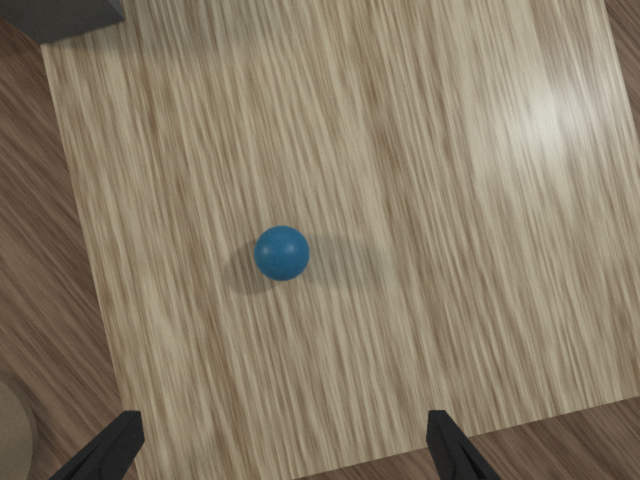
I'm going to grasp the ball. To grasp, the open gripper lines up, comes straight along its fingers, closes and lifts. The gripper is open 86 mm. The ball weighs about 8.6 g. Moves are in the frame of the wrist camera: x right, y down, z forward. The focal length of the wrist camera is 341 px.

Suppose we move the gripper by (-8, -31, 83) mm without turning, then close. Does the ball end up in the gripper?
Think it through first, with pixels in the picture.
Open fingertips: (206, 285) and (363, 285)
Their height above the table: 14 mm
Way in: clear.
The fingers overlap it by 6 mm from their tips.
They only catch its edge, so the first finger pushes it aside.
Answer: No

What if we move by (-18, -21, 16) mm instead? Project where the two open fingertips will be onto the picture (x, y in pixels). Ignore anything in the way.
(115, 340) and (360, 340)

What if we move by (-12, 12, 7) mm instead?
(115, 450) and (381, 449)

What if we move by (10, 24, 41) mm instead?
(217, 428) and (420, 428)

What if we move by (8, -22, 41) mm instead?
(213, 320) and (416, 320)
